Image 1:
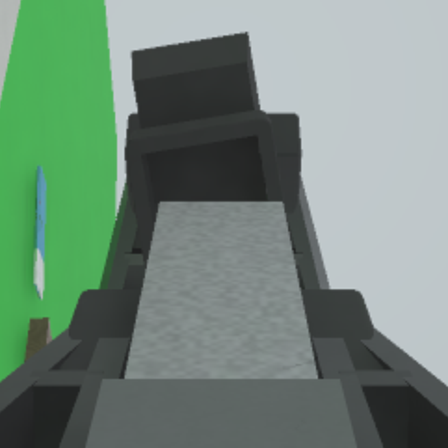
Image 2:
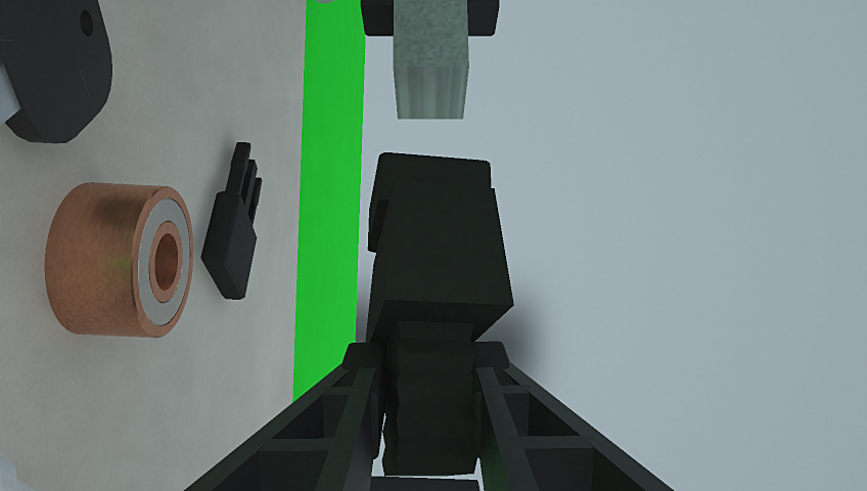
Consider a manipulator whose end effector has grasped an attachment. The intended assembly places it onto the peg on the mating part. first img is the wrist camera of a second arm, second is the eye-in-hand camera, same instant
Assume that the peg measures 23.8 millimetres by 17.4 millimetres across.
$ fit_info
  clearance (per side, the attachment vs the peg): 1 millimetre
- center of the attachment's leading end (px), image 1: [212, 221]
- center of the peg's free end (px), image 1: [221, 282]
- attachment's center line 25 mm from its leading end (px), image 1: [212, 191]
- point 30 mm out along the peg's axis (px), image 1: [221, 221]
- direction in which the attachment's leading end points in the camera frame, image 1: [0.00, 0.10, -0.99]
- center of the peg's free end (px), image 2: [430, 95]
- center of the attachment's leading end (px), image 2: [425, 187]
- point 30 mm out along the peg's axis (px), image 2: [431, 208]
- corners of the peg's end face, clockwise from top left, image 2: [392, 67], [469, 66], [463, 119], [397, 119]
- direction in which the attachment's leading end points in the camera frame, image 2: [-0.01, -0.93, 0.37]
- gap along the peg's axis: 24 mm
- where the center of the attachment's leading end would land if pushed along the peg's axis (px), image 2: [424, 99]
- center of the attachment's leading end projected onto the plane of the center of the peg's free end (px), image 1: [210, 269]
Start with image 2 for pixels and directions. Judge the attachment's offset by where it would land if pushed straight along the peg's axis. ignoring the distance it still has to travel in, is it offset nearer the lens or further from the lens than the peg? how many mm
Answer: further from the lens, 2 mm
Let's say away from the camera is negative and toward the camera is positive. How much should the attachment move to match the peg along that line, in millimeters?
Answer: +2 mm
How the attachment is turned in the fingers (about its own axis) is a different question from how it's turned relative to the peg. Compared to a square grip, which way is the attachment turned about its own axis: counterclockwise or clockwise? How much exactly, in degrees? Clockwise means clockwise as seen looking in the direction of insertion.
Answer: 9° clockwise
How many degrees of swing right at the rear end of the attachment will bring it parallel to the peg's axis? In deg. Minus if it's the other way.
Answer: 0
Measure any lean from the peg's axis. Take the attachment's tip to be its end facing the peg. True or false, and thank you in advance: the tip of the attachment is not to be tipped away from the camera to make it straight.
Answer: True
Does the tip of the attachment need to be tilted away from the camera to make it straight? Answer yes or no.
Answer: no
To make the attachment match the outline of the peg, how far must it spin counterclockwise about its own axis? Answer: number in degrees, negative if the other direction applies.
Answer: 9
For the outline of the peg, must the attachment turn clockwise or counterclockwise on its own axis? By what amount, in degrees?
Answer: 9° counterclockwise
